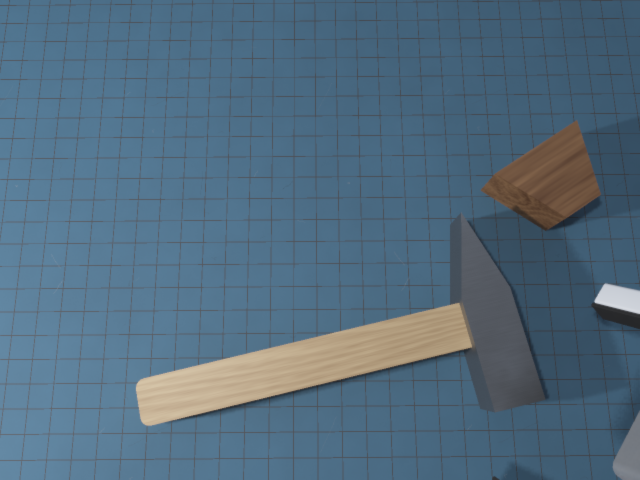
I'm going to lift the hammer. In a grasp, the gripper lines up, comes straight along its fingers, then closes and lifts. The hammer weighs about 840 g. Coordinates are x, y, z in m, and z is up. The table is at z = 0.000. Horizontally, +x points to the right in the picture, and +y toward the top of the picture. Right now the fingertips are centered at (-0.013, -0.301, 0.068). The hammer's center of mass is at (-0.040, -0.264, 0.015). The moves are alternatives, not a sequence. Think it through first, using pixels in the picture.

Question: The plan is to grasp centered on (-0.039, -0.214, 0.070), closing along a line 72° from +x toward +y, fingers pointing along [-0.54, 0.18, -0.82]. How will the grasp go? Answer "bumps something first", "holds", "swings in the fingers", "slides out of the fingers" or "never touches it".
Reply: Open fingertips: (467, 323) and (513, 152)
Their height above the table: 0.070 m
Way in: clear.
Between the pads: nothing. They close 0.051 m short of it.
Answer: never touches it

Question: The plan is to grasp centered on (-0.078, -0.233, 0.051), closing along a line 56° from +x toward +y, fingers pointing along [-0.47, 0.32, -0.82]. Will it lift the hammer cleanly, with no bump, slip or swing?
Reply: Open fingertips: (370, 348) and (464, 203)
Their height above the table: 0.051 m
Way in: clear.
Between the pads: nothing. They close 0.027 m to the side of it.
Answer: No
